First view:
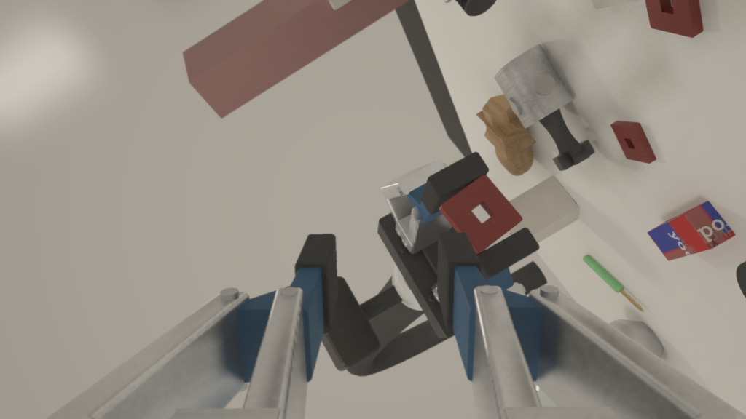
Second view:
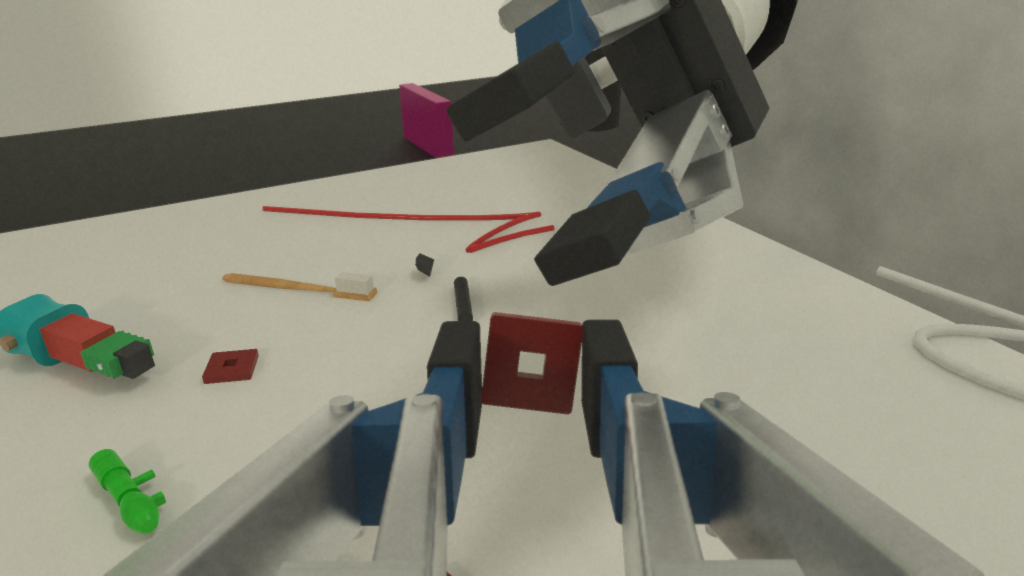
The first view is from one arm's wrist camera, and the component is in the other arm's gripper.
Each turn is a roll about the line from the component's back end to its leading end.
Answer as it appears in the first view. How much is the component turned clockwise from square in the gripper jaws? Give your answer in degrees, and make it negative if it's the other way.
-8
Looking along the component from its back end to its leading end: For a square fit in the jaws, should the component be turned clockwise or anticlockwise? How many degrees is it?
8 degrees anticlockwise
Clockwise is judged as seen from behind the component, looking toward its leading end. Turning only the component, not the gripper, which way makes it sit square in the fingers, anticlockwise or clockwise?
Anticlockwise
